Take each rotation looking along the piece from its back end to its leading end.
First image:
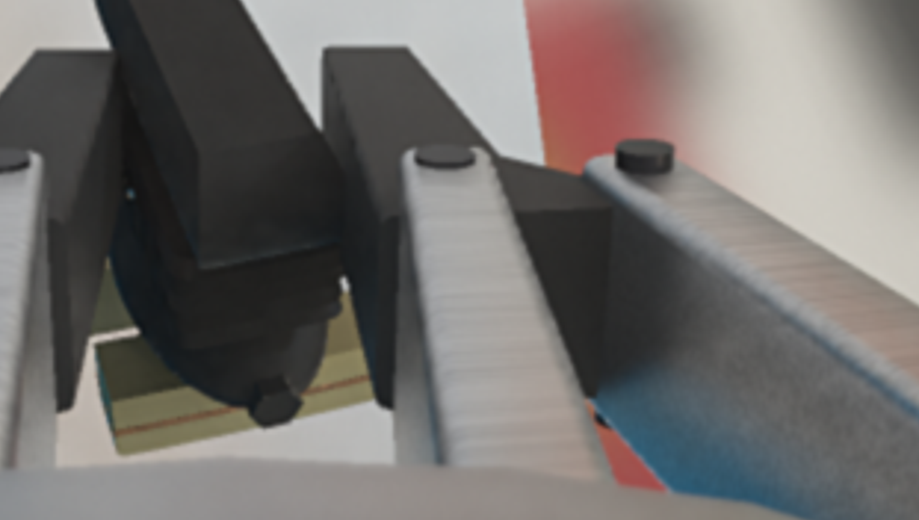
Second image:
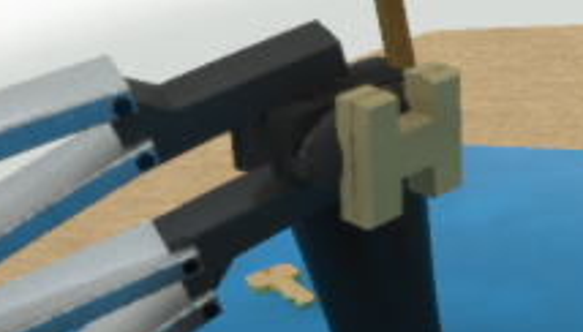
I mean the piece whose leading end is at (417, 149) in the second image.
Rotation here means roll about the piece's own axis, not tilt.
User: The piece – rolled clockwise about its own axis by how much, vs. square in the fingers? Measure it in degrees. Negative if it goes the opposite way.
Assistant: -16
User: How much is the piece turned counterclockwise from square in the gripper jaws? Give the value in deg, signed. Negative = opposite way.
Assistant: +16
